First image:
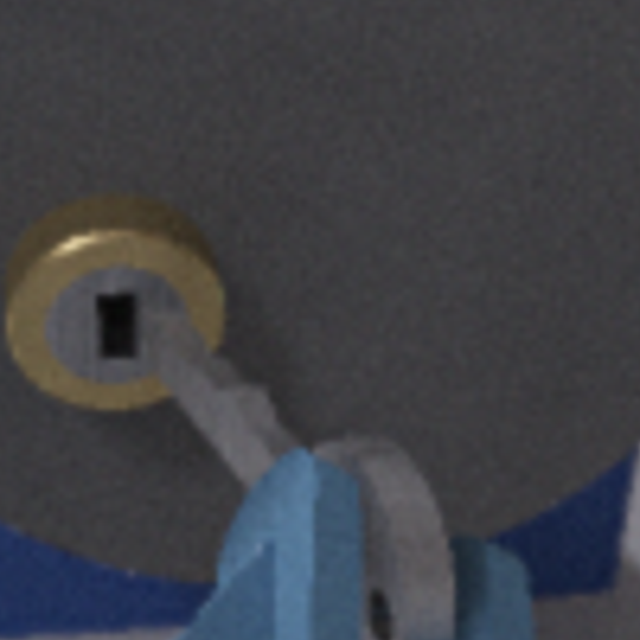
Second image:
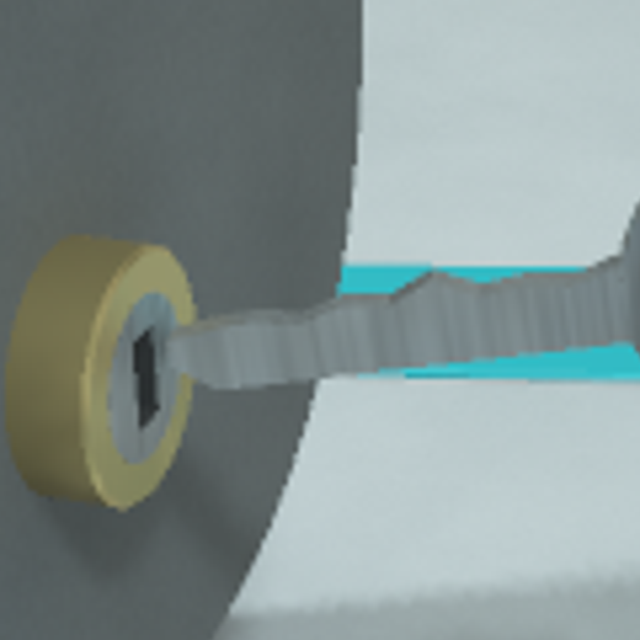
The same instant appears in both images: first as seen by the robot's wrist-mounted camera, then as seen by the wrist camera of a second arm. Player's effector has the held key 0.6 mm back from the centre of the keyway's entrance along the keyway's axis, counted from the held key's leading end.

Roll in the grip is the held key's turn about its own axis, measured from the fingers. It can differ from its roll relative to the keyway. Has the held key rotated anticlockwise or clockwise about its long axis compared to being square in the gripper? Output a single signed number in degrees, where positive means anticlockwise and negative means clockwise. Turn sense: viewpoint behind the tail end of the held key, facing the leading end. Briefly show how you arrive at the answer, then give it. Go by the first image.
Across its leading end, its midline runs from (142, 322) to (172, 318)
Square in the fingers, that would run from (145, 314) to (169, 325)
So it's rolled about 30° anticlockwise
Final answer: 30

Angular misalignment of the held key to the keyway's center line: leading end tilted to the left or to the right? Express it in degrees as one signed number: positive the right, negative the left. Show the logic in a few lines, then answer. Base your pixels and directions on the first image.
Leading end at (157, 320)
30 mm back along its center line: (303, 493)
If it were straight, that would be at (198, 555)
The difference has a component of 113.1 px to the right
At about 13.58 px/mm, that's 113.1 / 13.58 = 8.3 mm
Its tail end leans asin(8.3 / 30) = 16° that way, so its leading end points to the left
Final answer: -16

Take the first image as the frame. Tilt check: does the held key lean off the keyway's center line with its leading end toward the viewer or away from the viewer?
away
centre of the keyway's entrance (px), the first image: (117, 325)
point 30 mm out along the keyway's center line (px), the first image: (151, 560)
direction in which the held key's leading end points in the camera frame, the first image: [-0.39, -0.39, 0.83]
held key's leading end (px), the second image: (171, 347)
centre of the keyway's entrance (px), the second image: (145, 378)
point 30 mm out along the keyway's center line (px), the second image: (555, 439)
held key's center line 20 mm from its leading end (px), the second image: (449, 314)
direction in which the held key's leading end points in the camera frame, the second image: [-0.98, 0.10, 0.17]
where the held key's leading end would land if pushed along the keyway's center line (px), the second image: (163, 346)
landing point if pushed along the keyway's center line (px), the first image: (156, 315)

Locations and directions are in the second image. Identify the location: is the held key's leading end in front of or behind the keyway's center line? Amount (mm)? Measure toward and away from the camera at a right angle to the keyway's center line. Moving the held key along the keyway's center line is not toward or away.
2.5 mm behind

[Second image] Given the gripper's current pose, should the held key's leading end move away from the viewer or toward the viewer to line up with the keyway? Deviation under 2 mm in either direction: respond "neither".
toward
